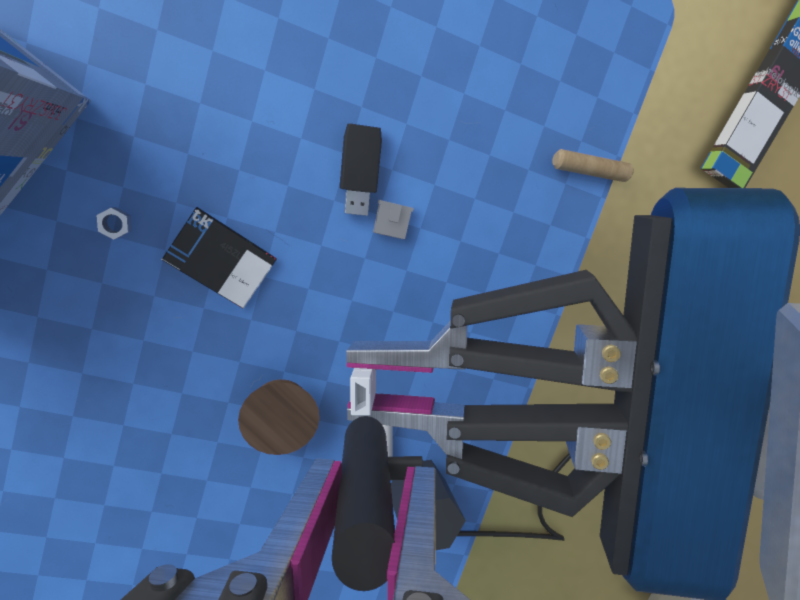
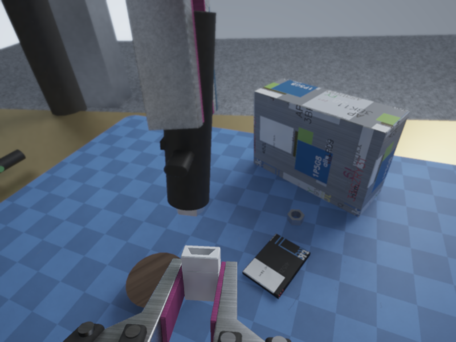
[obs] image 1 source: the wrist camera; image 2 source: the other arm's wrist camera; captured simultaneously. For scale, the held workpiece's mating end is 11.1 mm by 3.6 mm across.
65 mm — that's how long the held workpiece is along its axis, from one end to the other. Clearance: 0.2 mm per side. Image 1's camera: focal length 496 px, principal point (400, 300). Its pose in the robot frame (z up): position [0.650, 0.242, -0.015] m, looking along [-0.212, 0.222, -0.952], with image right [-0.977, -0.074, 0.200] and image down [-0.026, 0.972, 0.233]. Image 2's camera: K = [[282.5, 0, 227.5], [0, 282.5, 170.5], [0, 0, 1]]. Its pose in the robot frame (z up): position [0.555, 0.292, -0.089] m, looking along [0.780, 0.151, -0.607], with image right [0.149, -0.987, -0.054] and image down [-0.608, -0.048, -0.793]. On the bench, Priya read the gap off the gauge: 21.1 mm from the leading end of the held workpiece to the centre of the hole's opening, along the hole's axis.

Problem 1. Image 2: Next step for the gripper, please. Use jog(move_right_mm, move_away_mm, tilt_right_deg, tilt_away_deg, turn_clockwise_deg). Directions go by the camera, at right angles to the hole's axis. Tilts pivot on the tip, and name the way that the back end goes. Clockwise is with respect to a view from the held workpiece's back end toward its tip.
jog(3.7, 3.6, -3, 7, 0)
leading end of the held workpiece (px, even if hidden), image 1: (365, 430)
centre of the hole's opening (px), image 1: (360, 397)
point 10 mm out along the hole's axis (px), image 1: (356, 408)
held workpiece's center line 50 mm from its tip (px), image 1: (364, 515)
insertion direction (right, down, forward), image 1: [0.05, -0.22, 0.98]
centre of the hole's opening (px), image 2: (200, 251)
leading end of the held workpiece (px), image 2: (188, 212)
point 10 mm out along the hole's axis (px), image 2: (199, 231)
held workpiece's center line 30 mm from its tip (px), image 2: (187, 137)
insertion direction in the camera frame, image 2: [0.01, 0.92, 0.40]
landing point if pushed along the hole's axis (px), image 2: (192, 258)
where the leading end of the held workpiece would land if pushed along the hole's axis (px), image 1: (372, 404)
